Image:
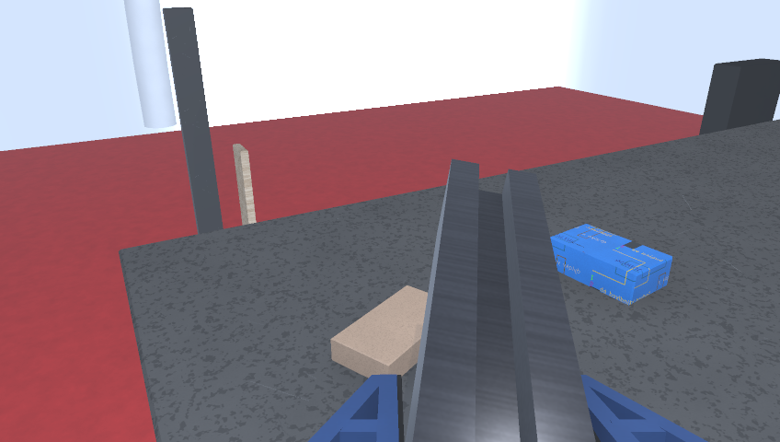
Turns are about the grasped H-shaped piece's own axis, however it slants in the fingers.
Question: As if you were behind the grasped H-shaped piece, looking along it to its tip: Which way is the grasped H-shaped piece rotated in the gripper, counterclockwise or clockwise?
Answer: clockwise

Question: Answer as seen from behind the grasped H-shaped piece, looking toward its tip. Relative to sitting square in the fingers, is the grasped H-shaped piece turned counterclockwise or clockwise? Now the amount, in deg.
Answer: 8 deg clockwise

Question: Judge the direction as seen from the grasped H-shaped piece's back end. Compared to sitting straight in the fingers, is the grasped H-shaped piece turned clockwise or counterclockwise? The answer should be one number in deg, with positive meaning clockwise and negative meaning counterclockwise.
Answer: +8

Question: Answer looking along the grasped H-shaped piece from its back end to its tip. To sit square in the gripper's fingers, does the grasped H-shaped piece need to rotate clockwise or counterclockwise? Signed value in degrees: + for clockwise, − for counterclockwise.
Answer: -8
